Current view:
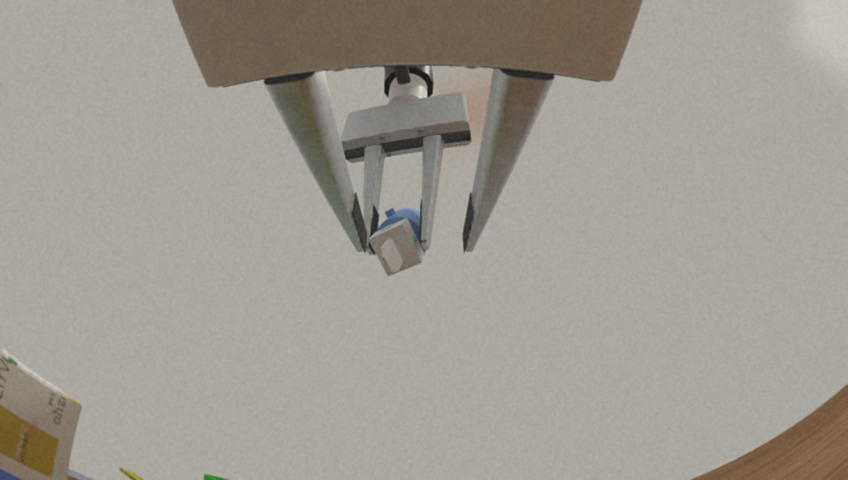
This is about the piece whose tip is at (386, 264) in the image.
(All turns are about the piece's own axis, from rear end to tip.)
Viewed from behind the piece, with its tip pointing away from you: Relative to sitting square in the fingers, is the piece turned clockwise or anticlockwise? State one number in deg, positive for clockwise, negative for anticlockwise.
17

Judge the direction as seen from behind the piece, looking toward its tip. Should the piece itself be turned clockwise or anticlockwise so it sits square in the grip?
Anticlockwise

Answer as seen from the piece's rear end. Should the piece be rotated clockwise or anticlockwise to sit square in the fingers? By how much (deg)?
17 degrees anticlockwise
